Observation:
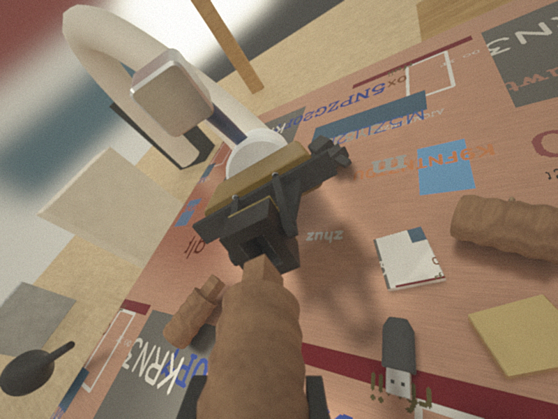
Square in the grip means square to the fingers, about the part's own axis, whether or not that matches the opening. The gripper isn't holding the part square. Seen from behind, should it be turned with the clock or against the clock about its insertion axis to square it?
It should be turned with the clock.
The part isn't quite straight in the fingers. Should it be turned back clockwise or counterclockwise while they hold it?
It should be turned back clockwise, 29 degrees.
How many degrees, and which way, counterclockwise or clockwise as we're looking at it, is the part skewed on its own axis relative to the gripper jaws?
29 degrees counterclockwise
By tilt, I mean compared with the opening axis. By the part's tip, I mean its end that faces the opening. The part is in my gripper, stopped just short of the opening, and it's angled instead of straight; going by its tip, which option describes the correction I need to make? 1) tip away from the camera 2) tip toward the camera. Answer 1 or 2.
1
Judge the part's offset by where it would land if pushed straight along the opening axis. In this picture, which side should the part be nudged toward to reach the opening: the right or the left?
It should be nudged toward the left.
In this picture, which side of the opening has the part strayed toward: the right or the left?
It has strayed toward the right.
